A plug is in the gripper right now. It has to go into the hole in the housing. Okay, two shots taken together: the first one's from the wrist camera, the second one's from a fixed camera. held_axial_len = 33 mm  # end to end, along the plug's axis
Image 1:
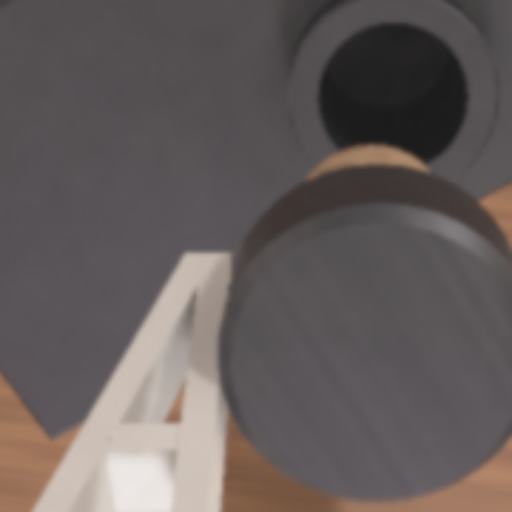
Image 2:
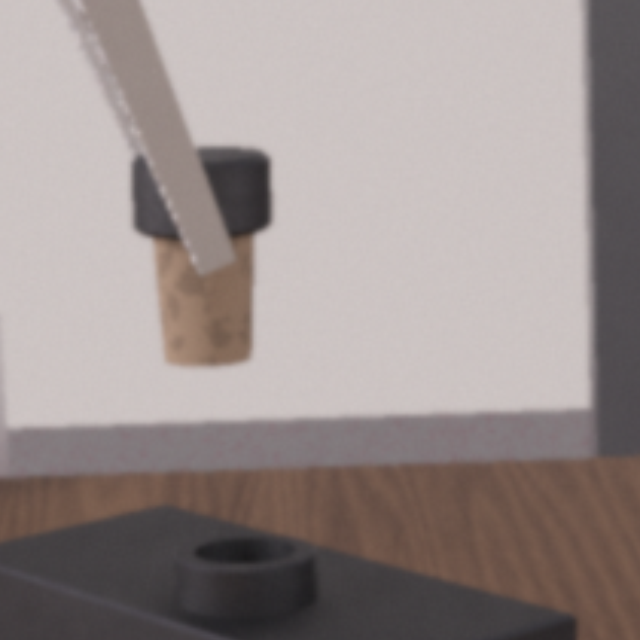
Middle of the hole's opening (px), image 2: (244, 550)
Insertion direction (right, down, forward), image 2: [0.04, 0.99, 0.14]
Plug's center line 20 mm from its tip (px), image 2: (203, 234)
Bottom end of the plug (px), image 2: (208, 358)
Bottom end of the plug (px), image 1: (370, 222)
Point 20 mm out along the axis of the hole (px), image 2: (240, 428)
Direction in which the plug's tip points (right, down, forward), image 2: [0.04, 0.99, 0.14]
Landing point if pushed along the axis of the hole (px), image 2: (215, 548)
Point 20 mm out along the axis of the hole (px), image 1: (399, 144)

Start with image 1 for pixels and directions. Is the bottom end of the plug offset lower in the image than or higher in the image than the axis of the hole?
Lower
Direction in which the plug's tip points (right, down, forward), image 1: [0.00, -0.39, 0.92]
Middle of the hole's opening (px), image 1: (393, 99)
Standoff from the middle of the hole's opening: 30.9 mm
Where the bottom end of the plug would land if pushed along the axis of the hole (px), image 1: (365, 138)
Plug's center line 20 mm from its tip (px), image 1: (375, 300)
